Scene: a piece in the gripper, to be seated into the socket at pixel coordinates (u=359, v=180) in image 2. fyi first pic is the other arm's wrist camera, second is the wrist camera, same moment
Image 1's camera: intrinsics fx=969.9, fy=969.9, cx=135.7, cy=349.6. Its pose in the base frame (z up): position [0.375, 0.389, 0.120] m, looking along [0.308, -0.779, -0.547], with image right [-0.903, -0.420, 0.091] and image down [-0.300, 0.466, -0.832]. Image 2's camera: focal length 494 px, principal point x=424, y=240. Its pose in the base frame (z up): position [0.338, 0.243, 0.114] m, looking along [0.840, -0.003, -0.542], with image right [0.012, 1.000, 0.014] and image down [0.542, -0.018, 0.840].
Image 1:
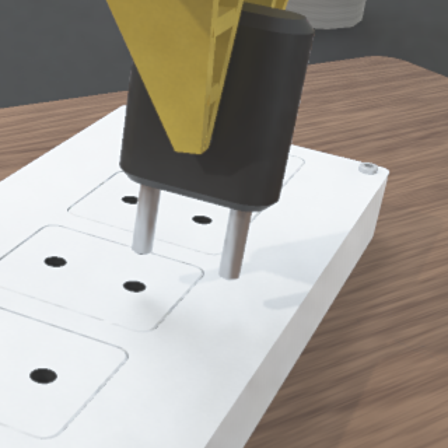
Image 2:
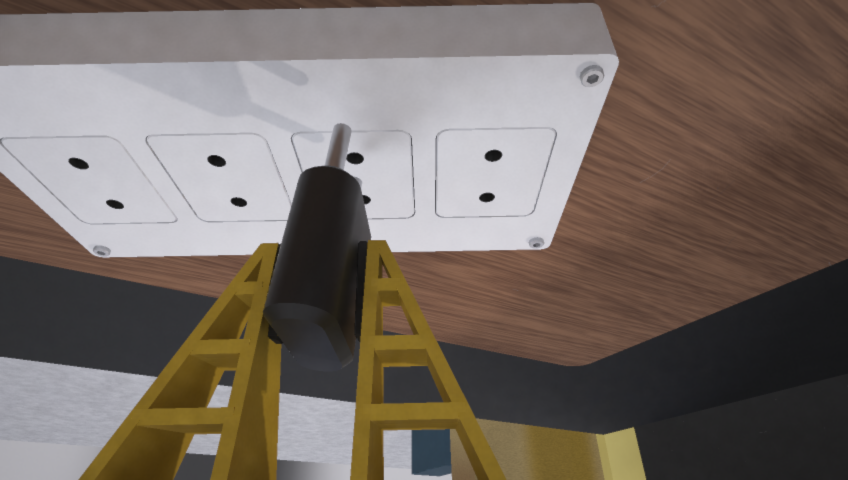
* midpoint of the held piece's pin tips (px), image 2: x=349, y=156

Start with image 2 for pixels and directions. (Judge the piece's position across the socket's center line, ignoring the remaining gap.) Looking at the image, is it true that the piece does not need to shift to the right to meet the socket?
No

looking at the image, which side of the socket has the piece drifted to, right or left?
left

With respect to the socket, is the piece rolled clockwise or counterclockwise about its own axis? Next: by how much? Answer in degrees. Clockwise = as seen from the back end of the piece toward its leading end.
counterclockwise, 1°
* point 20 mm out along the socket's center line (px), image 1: x=101, y=187
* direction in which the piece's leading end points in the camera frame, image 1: [-0.13, 0.87, 0.48]

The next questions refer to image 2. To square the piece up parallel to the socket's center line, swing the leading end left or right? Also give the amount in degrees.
left, 5°

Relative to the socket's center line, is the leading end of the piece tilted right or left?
right
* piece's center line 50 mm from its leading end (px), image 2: x=310, y=344
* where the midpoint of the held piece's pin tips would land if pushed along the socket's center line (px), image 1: x=179, y=301
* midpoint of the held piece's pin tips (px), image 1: x=184, y=264

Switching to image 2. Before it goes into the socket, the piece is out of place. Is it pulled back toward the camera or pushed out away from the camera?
Pulled back

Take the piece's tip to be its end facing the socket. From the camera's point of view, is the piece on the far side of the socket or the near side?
The near side
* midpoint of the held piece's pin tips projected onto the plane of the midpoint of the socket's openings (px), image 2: x=351, y=131
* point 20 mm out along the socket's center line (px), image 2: x=354, y=236
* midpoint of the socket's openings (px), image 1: x=94, y=273
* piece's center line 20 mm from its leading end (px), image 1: x=200, y=169

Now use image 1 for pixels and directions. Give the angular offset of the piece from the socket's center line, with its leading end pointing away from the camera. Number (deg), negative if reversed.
-4

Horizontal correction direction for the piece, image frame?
left

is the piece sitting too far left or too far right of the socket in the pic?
too far right
